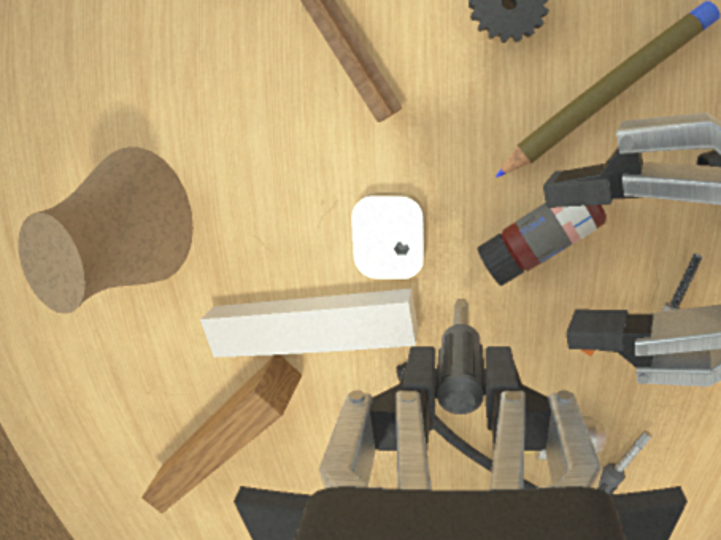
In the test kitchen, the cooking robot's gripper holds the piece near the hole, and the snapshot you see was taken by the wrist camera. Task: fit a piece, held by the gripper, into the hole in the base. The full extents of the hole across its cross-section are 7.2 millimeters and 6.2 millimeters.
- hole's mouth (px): (401, 249)
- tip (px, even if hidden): (461, 303)
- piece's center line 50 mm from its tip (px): (460, 360)
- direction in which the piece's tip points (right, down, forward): [0.01, -0.37, 0.93]
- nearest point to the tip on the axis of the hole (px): (400, 251)
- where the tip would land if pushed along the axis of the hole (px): (461, 300)
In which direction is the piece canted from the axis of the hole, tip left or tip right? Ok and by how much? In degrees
right, 1°
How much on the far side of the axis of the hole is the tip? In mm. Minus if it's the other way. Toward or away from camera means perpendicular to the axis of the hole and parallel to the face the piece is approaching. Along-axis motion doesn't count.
21
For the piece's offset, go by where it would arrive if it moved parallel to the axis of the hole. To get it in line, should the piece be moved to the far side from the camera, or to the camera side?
To the camera side, 21 mm.
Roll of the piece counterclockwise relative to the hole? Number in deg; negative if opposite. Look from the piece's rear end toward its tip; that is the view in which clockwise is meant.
1
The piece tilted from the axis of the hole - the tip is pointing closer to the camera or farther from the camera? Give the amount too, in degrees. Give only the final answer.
farther, 1°
